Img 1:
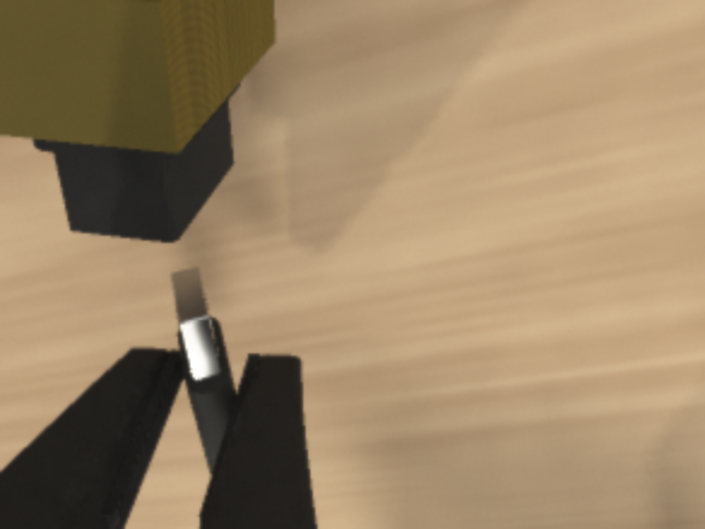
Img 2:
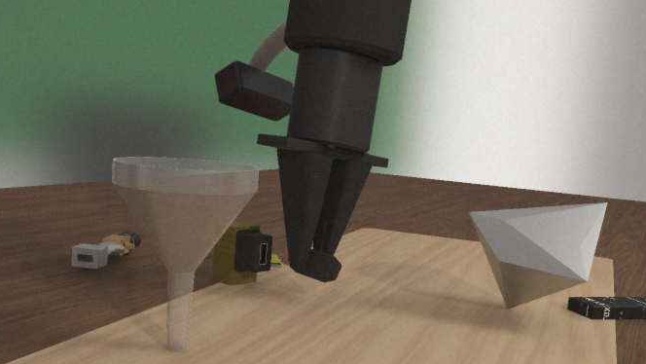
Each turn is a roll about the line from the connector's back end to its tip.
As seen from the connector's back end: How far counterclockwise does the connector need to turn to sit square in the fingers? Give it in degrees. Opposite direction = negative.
22.4
